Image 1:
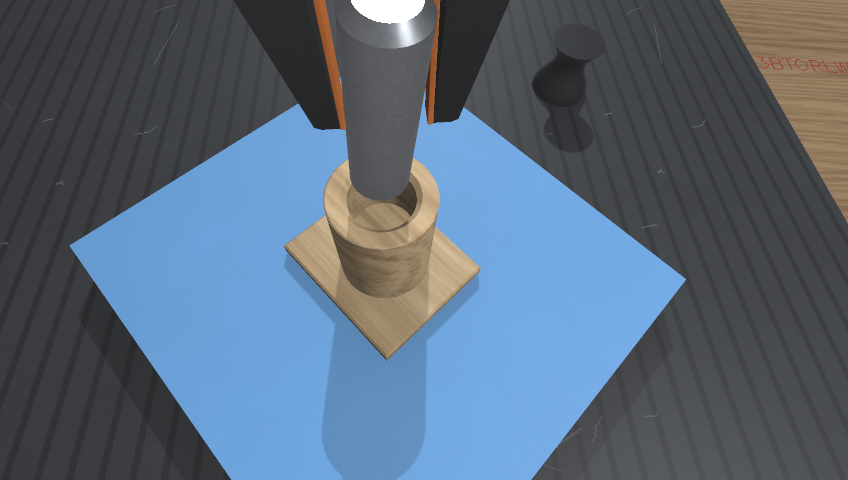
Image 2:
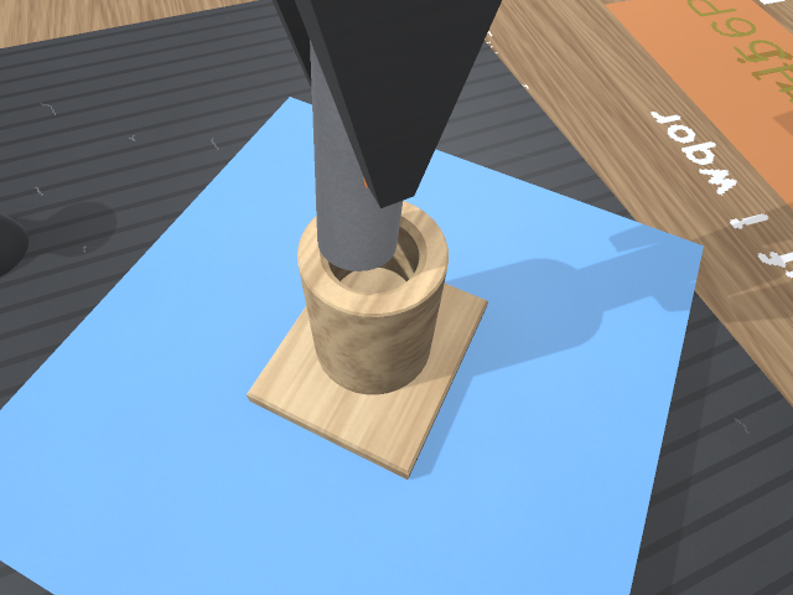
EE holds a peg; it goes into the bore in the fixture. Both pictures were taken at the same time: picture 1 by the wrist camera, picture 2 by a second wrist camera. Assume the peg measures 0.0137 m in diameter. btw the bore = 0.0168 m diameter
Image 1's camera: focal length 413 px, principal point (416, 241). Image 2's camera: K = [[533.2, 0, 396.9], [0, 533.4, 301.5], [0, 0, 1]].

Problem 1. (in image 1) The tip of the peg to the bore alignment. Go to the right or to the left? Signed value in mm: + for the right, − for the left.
0.2
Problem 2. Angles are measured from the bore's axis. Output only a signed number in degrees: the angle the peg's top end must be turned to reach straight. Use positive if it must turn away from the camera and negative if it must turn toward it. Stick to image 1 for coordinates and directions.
5
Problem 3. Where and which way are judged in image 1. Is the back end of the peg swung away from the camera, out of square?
No
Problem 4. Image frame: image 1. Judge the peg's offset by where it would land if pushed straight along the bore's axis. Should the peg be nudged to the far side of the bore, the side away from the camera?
No
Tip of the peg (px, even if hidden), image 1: (379, 178)
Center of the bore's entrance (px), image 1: (381, 195)
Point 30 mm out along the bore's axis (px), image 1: (375, 101)
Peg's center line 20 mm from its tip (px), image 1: (381, 125)
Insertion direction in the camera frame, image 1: [-0.04, 0.44, 0.90]
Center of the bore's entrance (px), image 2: (373, 250)
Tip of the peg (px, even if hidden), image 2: (357, 248)
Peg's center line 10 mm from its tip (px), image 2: (359, 206)
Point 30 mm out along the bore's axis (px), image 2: (373, 113)
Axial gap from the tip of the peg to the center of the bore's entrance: 2.5 mm
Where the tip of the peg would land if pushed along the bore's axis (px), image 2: (357, 257)
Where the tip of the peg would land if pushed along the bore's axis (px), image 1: (380, 184)
